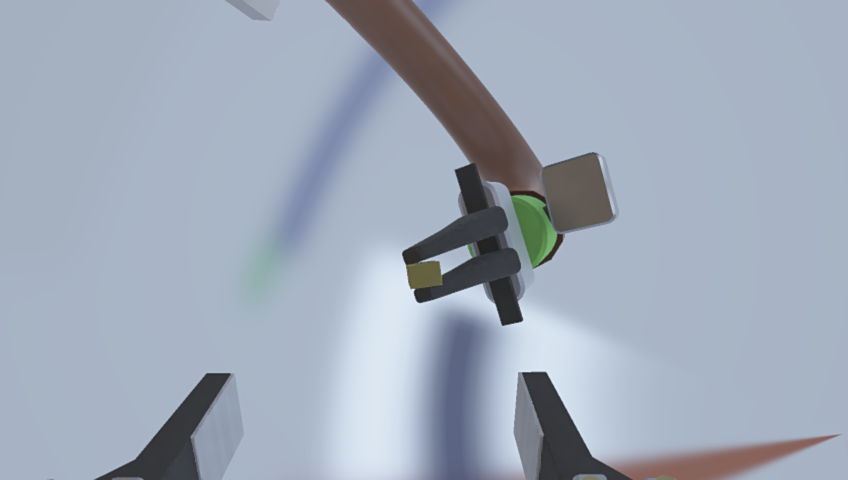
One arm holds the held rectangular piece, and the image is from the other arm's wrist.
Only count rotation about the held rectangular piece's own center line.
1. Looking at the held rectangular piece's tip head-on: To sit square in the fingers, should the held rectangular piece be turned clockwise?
No

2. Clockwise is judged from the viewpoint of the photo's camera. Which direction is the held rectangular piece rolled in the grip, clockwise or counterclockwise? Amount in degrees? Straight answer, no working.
Clockwise, 8.7°

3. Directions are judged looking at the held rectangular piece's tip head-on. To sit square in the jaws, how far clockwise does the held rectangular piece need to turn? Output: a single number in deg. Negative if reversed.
-8.7
